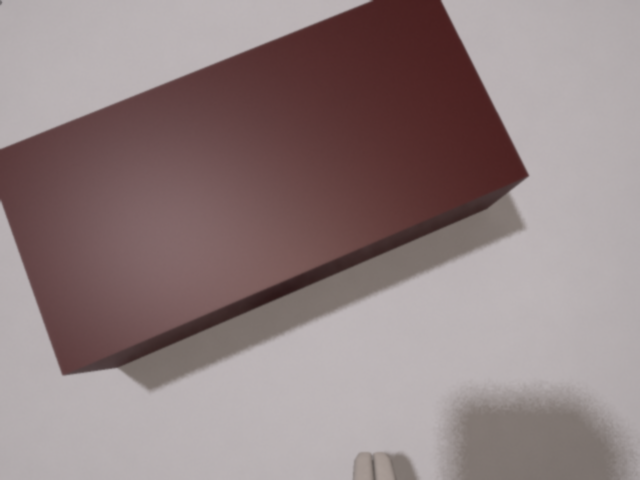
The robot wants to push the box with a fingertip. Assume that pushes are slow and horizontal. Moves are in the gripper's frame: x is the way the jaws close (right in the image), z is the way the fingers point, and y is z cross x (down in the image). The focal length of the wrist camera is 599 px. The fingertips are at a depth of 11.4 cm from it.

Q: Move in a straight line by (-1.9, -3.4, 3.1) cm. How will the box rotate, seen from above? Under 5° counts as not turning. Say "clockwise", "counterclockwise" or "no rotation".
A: no rotation

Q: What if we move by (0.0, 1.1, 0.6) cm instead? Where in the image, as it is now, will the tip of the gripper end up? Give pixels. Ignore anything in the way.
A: (367, 466)

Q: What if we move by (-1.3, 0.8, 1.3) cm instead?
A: (305, 430)
